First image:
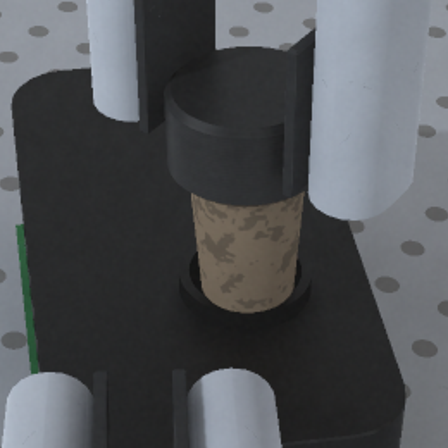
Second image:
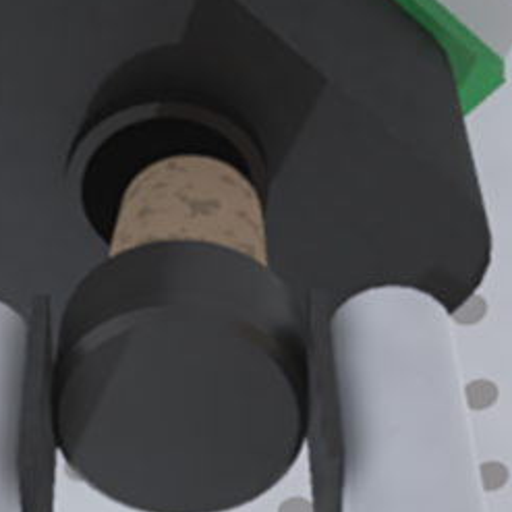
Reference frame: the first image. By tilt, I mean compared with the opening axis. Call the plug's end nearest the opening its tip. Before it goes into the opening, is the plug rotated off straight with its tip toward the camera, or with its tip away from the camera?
It's rotated with its tip toward the camera.
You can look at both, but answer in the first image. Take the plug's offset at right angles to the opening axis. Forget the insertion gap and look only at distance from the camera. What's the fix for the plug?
Move it away from the camera.
